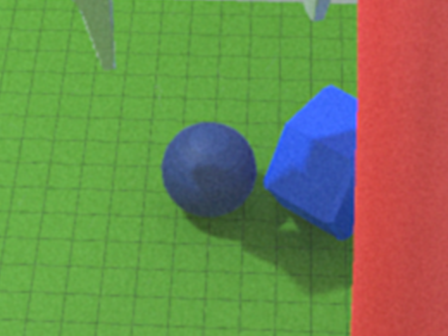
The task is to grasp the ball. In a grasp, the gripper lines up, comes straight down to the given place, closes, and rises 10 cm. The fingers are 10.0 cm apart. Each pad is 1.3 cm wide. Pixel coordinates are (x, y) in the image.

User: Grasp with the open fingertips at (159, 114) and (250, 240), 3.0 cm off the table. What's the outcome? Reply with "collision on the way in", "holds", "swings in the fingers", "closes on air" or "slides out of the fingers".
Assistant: holds
